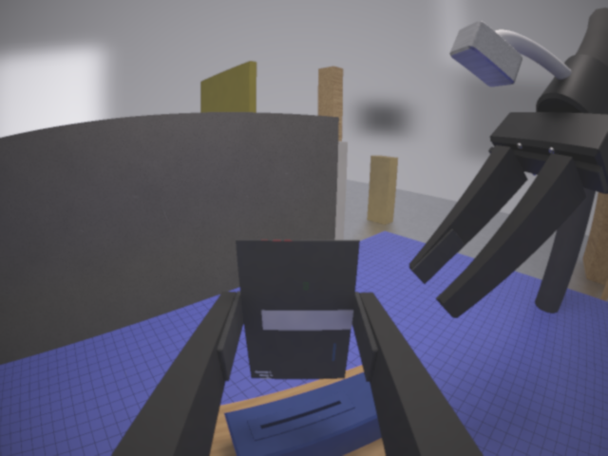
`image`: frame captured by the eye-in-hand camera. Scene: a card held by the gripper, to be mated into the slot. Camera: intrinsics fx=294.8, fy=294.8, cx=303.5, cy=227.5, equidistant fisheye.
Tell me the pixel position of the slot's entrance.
[302, 415]
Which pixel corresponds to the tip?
[298, 379]
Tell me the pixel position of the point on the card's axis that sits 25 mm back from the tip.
[297, 348]
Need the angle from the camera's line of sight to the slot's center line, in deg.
35
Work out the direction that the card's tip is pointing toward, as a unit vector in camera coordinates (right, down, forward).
[-0.01, 0.95, 0.32]
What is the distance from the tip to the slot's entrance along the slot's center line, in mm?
35.3
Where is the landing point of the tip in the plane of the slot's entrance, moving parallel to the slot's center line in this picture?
[298, 413]
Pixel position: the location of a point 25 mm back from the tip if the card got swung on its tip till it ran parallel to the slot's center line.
[297, 348]
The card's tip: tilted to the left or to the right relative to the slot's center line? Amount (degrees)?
0 degrees
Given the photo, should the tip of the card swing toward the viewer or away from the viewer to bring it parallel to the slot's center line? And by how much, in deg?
0 degrees
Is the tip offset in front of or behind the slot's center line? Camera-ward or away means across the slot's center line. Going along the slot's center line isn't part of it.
Behind
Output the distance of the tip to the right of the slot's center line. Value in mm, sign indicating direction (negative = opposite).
-2.6
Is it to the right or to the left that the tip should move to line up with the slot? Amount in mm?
2.6 mm right
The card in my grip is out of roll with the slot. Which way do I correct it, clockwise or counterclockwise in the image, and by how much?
Counterclockwise, by 22°.
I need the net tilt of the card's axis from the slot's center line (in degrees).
0
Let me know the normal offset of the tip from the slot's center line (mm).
3.0
